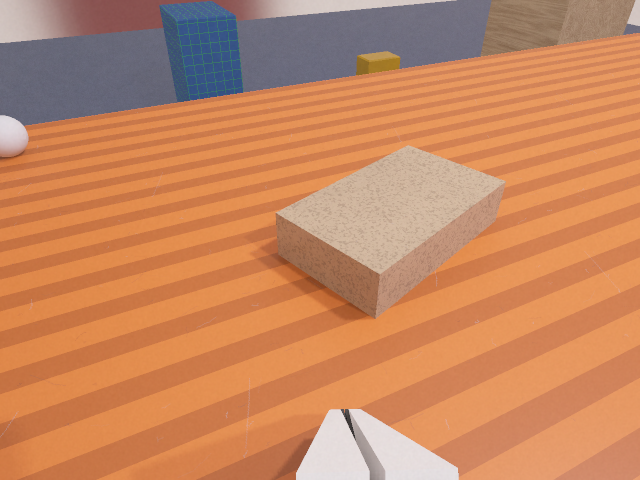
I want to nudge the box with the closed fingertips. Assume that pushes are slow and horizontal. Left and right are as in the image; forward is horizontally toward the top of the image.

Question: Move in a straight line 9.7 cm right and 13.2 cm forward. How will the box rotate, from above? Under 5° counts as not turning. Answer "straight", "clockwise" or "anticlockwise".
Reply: straight
